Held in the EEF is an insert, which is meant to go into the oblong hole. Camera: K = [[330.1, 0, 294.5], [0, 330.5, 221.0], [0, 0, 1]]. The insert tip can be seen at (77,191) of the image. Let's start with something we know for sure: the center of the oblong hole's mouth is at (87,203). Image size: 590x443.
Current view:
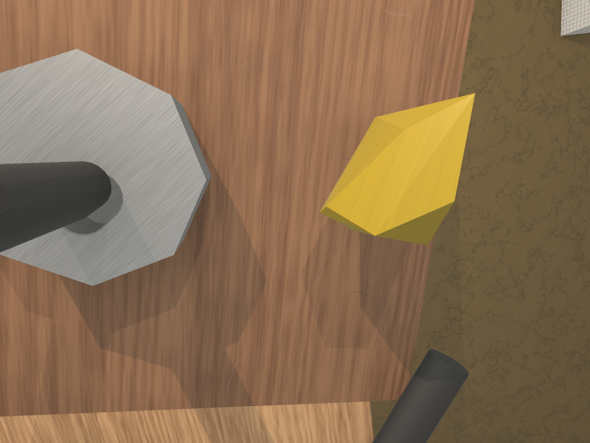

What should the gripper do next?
Roll the insert 7.1° counterclockwise, as seen from its rear end. Move the insert 7.1 mm toward the bottom of the picture and 1.7 mm to the near side. Then guide it straight in.
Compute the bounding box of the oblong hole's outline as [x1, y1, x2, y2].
[53, 172, 121, 234]
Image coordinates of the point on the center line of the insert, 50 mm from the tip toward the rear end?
(13,205)
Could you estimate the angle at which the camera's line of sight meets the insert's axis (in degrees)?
24.3°
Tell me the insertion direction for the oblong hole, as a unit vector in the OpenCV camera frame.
[-0.17, -0.19, 0.97]
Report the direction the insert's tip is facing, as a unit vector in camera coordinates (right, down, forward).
[-0.17, -0.19, 0.97]
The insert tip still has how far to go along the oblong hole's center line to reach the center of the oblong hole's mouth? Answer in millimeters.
1.3 mm
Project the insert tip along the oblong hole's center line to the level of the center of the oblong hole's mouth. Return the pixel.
(79,191)
